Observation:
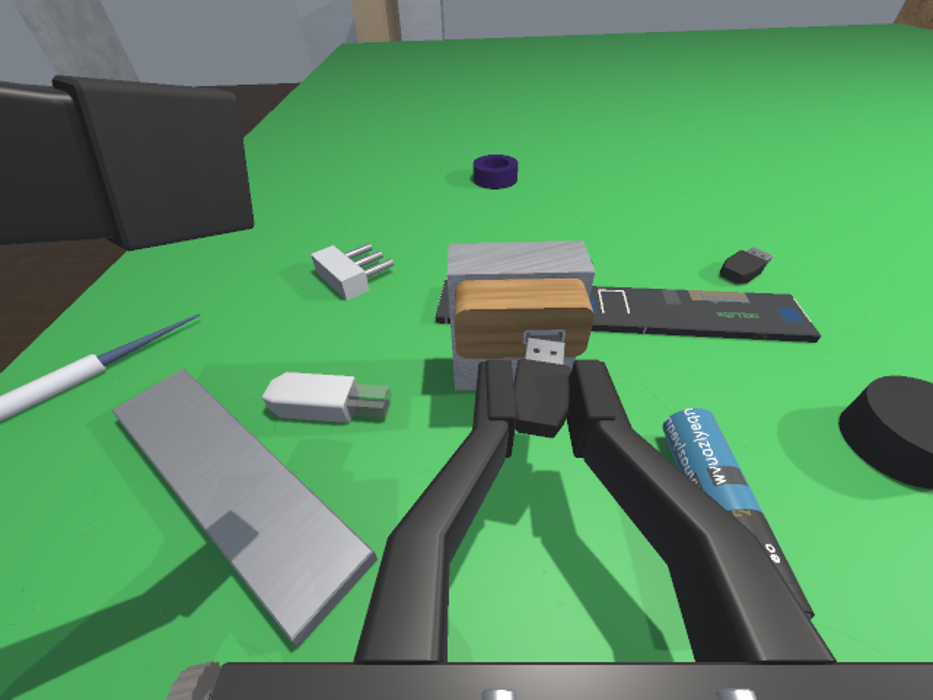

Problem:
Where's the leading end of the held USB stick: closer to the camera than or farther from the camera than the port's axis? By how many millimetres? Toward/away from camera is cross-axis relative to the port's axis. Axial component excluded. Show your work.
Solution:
Tip at (545, 344), port at (544, 337)
Gap along the axis ≈ 3.6 mm
Pushed straight in, it lands at (544, 337)
Its miss has a component of 0.0 px closer to the camera
Scale that way ≈ 2.14 px/mm
Offset = 0.0 / 2.14 = 0.0 mm
Final answer: 0.0 mm
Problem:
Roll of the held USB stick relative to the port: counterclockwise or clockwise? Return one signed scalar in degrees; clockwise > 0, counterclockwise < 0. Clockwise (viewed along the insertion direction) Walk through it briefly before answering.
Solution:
Across its tip, its midline runs from (527, 342) to (563, 347)
Matched to the port, that would run from (527, 342) to (563, 346)
So it's rolled about 1° clockwise
Final answer: +1
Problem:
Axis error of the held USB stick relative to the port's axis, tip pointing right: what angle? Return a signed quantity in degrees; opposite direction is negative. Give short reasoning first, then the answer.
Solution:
Tip at (545, 344)
30 mm back along its center line: (537, 417)
If it were straight, that would be at (559, 419)
The difference has a component of 21.7 px left
At about 3.61 px/mm, that's 21.7 / 3.61 = 6.0 mm
Its back end leans asin(6.0 / 30) = 12° that way, so its tip points right
Final answer: +12
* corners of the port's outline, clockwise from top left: (526, 332), (563, 331), (561, 341), (525, 342)
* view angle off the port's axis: 44°
